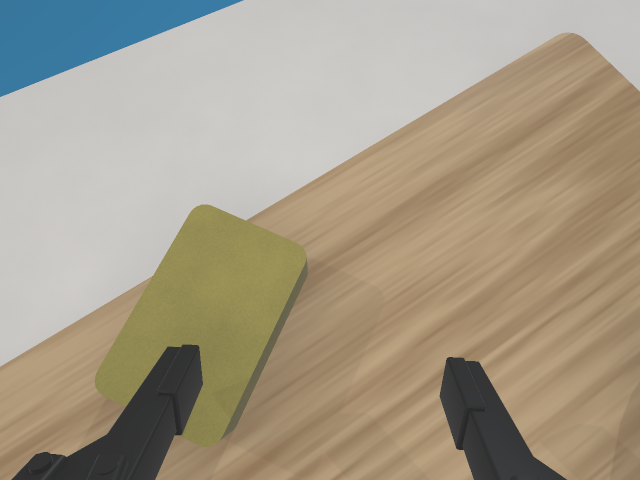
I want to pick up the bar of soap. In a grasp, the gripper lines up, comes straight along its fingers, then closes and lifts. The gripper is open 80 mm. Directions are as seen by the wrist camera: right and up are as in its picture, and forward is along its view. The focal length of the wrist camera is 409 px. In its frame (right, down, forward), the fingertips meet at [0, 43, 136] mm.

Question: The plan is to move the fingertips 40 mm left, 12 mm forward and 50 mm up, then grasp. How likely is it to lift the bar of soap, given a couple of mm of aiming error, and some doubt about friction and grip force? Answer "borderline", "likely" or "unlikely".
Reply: unlikely
